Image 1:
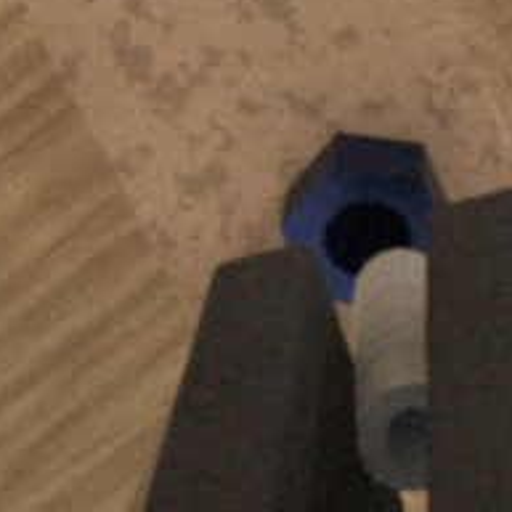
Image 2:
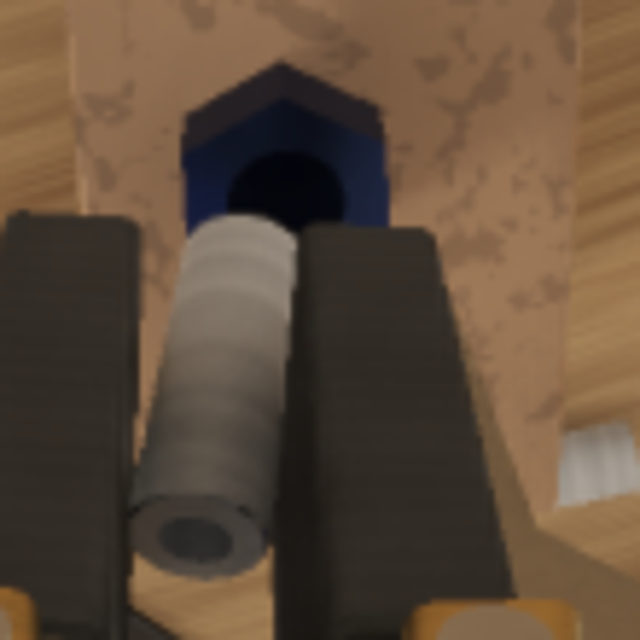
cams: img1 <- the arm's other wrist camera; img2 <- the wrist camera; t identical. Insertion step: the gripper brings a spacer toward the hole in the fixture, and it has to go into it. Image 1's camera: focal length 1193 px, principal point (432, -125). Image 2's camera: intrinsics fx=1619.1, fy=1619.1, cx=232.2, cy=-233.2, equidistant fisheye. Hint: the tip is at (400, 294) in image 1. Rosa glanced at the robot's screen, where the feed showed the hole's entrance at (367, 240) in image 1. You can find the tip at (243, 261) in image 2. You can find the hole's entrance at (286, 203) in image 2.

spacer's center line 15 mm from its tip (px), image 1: (408, 377)
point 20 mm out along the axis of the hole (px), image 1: (359, 391)
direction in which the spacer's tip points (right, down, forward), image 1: [-0.07, -0.06, 1.00]
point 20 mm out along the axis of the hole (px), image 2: (299, 358)
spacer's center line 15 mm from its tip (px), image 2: (215, 429)
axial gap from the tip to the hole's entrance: 8.9 mm
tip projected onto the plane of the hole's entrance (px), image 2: (241, 198)
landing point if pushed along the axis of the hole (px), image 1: (400, 234)
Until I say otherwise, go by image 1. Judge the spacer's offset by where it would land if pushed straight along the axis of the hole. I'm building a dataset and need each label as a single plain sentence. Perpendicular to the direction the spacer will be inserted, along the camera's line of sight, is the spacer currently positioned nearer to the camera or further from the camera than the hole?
It is positioned nearer to the camera.
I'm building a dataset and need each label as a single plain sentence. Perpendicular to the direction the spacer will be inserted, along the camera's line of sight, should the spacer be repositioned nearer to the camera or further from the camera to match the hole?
It should be repositioned further from the camera.
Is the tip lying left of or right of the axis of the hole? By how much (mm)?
3.1 mm right
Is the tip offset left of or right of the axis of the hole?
right
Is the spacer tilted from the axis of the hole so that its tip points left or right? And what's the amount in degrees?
2° left
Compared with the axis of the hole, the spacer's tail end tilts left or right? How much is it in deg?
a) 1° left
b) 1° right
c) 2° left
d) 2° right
d
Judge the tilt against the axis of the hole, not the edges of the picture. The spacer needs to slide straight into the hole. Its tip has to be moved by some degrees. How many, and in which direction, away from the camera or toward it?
14 degrees, toward the camera.
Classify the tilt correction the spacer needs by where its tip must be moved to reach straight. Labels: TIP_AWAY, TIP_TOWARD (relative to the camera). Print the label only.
TIP_TOWARD
